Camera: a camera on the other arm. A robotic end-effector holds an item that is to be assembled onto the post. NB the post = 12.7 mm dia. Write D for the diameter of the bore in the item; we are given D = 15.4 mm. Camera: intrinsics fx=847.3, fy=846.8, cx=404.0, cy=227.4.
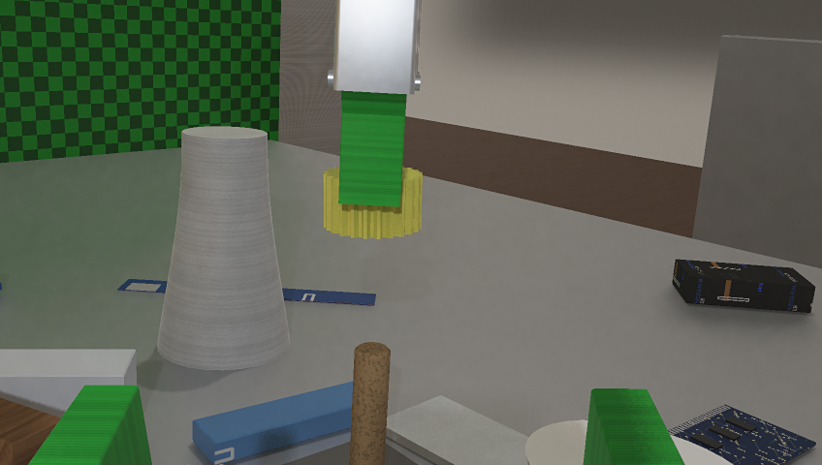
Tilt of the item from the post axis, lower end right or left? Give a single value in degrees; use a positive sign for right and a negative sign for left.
2.0
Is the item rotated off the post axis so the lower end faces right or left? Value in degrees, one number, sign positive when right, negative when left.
2.0
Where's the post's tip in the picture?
(372,347)
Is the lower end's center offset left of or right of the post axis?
left
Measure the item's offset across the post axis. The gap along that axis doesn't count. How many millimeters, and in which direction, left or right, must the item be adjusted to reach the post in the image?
2.1 mm, right
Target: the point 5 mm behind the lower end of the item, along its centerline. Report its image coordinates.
(372,212)
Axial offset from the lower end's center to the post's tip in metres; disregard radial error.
0.0415 m
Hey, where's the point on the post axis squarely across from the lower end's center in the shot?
(378,232)
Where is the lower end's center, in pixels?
(372,226)
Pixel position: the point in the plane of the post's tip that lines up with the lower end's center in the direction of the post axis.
(367,337)
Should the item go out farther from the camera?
No
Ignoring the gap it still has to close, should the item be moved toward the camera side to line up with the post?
Yes
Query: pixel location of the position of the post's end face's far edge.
(372,342)
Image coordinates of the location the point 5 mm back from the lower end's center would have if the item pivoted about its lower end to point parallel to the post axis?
(373,212)
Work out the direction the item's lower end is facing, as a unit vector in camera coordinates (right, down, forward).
[-0.02, 0.97, 0.26]
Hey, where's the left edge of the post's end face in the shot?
(357,347)
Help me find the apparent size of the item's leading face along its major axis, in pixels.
87 px
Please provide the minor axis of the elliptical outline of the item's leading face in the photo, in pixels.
22 px
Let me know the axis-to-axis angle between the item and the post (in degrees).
2.0 degrees
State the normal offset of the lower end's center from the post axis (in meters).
0.0091 m
